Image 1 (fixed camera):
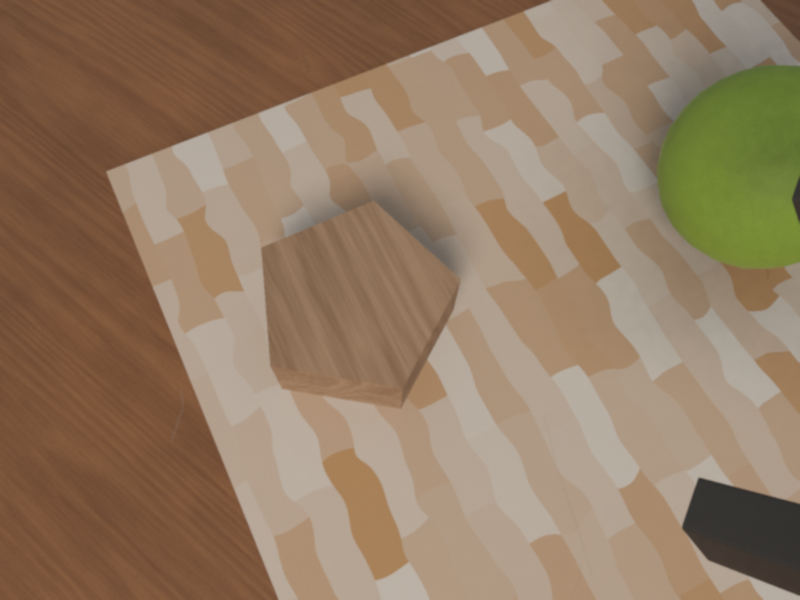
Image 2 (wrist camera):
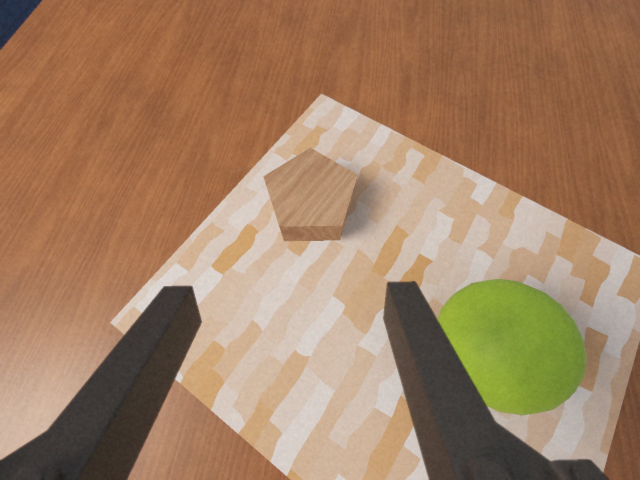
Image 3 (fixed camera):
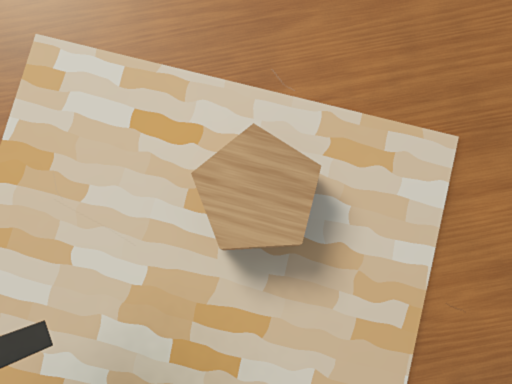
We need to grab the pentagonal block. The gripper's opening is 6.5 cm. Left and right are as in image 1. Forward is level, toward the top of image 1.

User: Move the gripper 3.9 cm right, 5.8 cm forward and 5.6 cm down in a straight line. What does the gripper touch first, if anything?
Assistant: The ball
